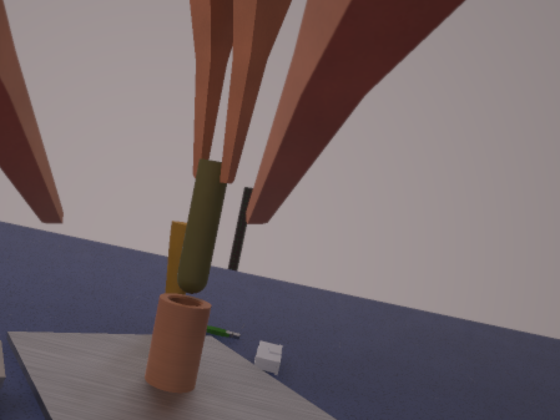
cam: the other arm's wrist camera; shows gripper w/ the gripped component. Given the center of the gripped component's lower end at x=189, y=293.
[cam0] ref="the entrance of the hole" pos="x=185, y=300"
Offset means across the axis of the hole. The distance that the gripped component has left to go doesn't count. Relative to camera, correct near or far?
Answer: Near

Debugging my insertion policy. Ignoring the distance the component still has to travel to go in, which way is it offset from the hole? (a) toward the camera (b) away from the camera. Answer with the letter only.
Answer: b

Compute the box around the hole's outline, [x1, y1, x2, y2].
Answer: [169, 295, 201, 305]

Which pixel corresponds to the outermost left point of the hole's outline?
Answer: x=169, y=297

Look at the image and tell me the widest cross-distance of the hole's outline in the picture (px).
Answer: 33

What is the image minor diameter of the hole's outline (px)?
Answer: 7

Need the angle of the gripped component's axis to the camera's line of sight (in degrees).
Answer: 78.1

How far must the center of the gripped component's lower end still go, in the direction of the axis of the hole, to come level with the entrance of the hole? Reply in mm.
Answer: 2.5 mm

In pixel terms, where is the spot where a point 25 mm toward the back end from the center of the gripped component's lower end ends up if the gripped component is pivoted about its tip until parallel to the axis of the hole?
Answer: x=198, y=247

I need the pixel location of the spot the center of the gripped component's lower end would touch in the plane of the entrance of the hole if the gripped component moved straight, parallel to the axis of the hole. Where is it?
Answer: x=188, y=297

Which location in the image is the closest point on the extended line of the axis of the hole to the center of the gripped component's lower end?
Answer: x=186, y=296

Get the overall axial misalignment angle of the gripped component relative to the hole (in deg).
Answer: 0.0
